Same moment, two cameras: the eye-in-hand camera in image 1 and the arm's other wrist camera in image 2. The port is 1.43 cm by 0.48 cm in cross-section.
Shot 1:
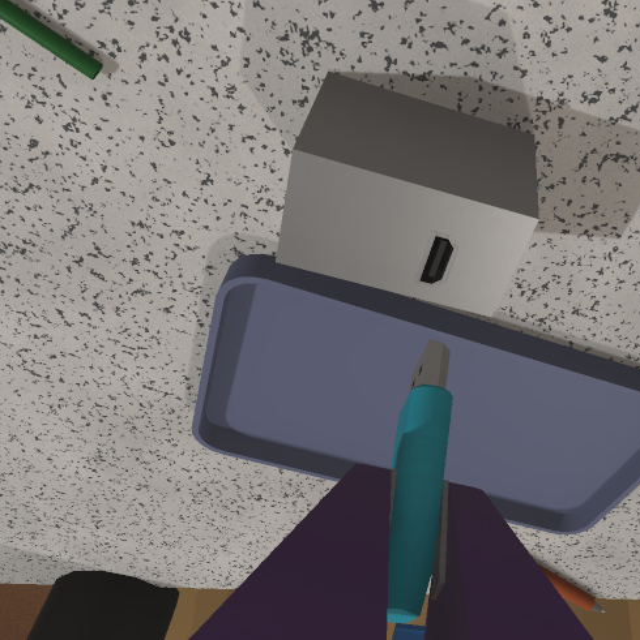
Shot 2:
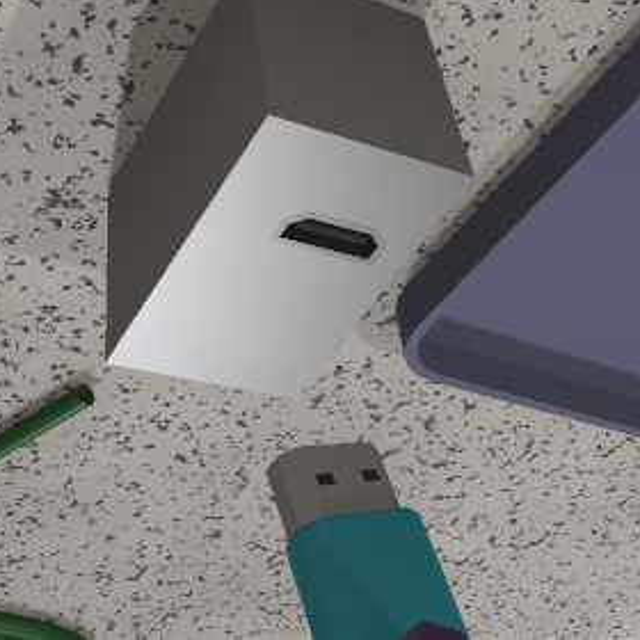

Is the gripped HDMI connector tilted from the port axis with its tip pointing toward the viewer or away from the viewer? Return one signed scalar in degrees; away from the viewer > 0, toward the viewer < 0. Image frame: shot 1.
-13

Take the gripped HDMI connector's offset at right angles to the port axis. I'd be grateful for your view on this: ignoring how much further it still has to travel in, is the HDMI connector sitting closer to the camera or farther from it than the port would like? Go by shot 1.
closer

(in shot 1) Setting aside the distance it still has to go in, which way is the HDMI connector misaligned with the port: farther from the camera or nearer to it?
Nearer

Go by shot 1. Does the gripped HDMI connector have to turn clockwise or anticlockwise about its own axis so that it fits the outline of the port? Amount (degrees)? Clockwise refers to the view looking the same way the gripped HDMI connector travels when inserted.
1° clockwise

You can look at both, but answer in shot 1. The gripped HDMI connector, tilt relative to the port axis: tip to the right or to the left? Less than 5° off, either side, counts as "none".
none

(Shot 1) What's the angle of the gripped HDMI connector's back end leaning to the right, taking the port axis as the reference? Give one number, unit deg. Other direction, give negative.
-1
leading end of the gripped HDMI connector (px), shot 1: (432, 359)
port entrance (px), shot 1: (437, 261)
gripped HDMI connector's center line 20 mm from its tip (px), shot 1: (417, 464)
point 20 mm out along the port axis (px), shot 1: (429, 324)
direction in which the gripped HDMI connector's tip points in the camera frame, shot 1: [0.09, -0.82, 0.57]
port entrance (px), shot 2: (332, 237)
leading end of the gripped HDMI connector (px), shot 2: (326, 454)
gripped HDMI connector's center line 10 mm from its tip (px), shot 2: (356, 537)
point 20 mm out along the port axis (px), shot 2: (354, 357)
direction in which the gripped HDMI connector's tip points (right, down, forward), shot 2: [-0.36, -0.66, 0.66]
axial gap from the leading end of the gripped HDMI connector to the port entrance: 34.6 mm
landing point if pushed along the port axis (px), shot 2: (293, 226)
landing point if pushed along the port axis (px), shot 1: (445, 241)

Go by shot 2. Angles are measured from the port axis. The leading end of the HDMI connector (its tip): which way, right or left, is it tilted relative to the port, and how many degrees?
Left, 11°
